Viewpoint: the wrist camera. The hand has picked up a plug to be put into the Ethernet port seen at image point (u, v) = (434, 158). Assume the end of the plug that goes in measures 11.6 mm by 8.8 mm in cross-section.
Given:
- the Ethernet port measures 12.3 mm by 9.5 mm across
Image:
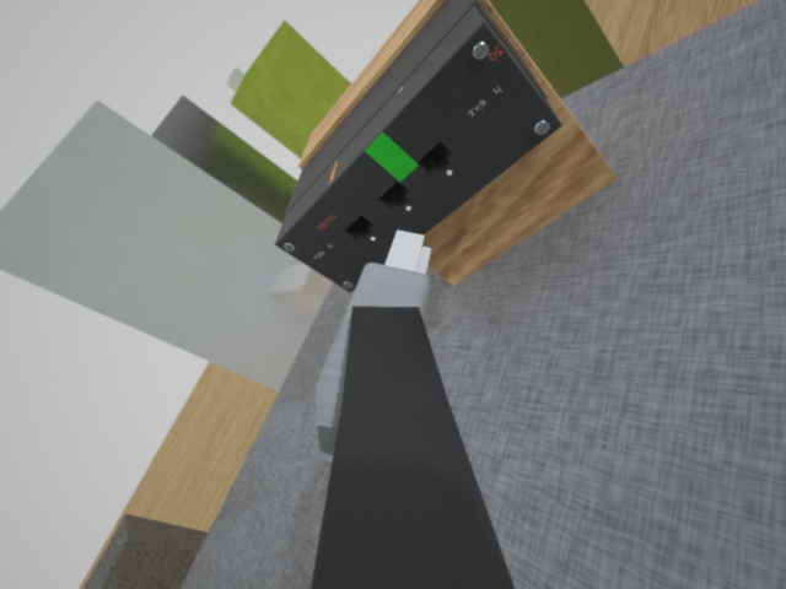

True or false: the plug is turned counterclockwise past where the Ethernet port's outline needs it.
True
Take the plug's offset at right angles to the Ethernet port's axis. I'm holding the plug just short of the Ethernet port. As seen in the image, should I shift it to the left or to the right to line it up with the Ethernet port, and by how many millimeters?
To the right, 9.1 mm
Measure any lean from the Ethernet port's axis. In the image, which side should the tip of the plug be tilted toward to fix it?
Left
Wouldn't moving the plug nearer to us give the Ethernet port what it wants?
No
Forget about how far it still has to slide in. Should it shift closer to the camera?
No
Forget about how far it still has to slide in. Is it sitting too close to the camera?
Yes
